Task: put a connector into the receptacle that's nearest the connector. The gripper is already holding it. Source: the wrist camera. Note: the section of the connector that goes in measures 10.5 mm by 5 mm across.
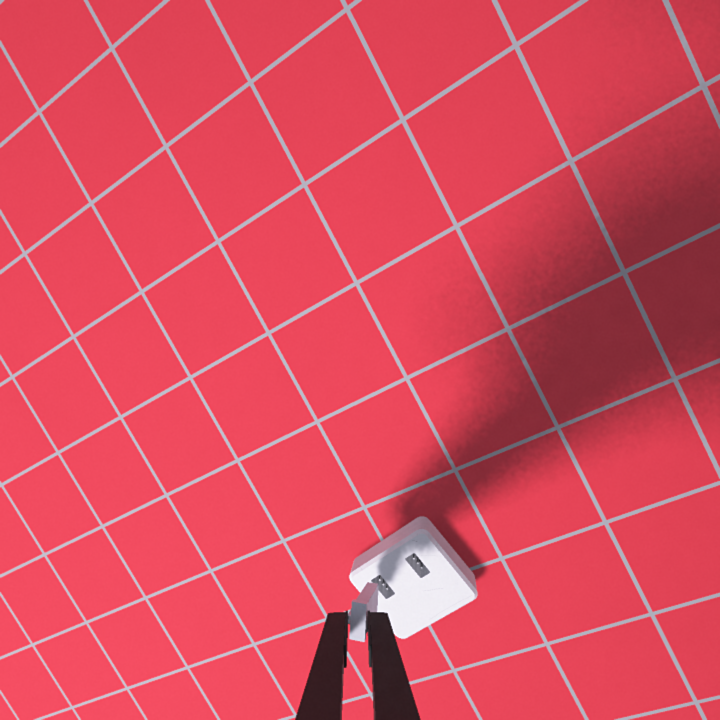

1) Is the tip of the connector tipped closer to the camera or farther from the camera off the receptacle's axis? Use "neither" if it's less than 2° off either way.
Farther

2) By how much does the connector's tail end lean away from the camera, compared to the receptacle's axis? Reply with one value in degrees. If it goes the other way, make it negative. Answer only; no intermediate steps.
-20

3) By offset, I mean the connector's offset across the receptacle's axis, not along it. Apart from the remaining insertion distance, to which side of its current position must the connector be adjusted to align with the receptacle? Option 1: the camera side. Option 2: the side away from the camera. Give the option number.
2

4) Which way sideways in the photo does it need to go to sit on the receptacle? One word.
right

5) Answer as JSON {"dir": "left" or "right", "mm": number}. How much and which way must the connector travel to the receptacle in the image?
{"dir": "right", "mm": 3.7}

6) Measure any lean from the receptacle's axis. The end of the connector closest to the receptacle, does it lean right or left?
It leans right.

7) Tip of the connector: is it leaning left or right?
Right.

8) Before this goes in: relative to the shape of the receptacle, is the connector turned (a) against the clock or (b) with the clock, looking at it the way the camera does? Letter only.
b

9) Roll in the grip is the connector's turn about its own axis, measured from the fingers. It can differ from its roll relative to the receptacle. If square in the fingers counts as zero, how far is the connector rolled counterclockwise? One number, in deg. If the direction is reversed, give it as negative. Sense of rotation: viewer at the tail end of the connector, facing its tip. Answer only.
-4
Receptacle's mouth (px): (383, 587)
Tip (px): (372, 596)
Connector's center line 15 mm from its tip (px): (363, 611)
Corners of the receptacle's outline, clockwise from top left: (370, 580), (379, 574), (395, 593), (386, 599)
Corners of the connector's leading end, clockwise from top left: (367, 581), (378, 583), (377, 611), (365, 609)
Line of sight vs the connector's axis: 23°
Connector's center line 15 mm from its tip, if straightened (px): (366, 627)
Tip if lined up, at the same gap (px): (380, 601)
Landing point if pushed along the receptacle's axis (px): (374, 582)
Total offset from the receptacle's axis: 4.0 mm
